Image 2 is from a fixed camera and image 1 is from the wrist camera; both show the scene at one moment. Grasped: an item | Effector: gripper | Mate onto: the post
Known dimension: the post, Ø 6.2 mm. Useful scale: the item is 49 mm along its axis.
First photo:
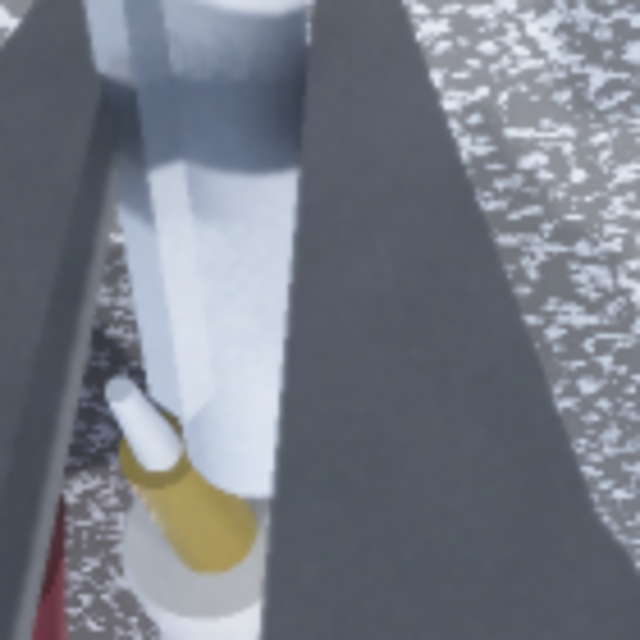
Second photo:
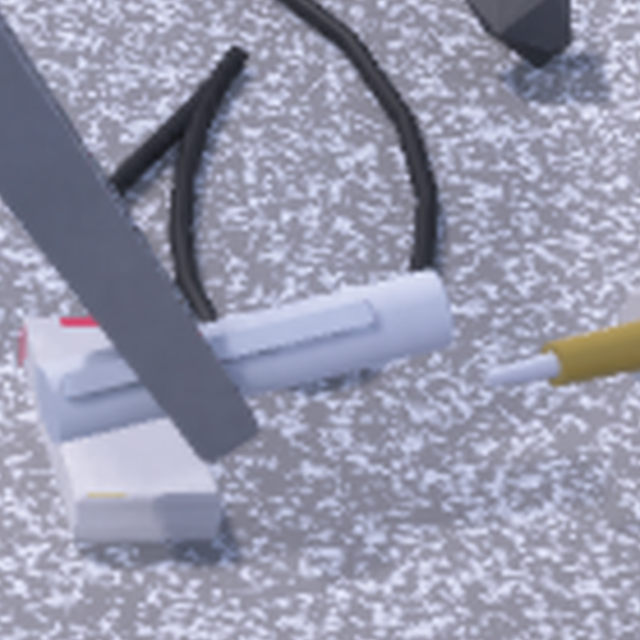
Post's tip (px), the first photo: (118, 389)
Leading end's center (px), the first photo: (262, 433)
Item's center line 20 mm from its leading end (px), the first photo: (239, 230)
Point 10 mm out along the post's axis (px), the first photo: (71, 318)
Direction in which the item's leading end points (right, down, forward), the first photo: [0.03, 0.68, 0.73]
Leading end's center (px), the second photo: (440, 308)
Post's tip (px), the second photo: (487, 379)
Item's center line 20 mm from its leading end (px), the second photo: (282, 347)
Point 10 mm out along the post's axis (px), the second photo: (415, 395)
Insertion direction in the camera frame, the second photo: [0.87, -0.18, 0.46]
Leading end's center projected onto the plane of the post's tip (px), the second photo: (448, 306)
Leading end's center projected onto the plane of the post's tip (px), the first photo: (267, 441)
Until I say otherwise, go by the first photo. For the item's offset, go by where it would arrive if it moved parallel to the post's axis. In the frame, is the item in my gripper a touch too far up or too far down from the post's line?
down
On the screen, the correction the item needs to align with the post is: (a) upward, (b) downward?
(a) upward
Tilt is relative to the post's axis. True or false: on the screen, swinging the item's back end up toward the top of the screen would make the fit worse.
True
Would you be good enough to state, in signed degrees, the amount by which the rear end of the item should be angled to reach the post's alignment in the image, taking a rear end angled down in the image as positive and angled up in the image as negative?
+9°
